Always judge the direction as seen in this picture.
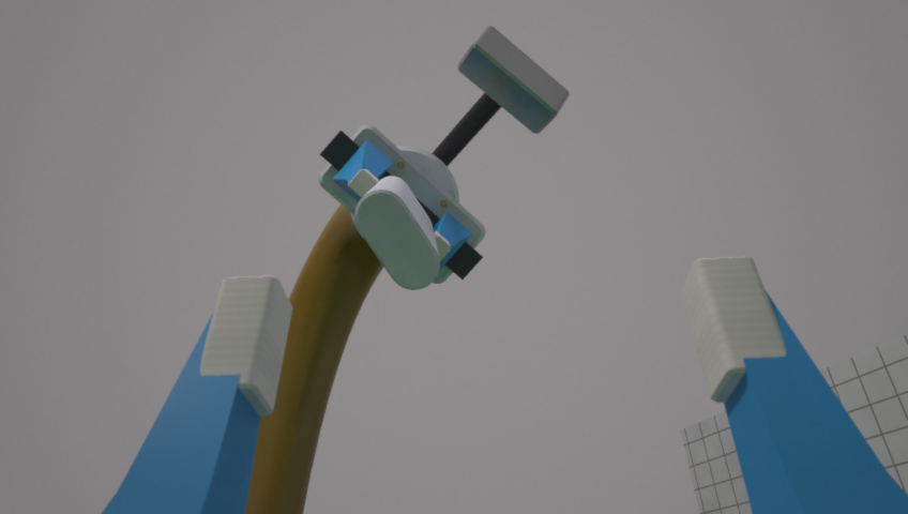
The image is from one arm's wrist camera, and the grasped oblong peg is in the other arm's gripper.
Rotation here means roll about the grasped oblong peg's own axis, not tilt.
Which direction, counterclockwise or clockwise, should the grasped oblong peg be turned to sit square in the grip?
Counterclockwise
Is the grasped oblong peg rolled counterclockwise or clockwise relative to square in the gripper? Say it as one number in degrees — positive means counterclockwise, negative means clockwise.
-15
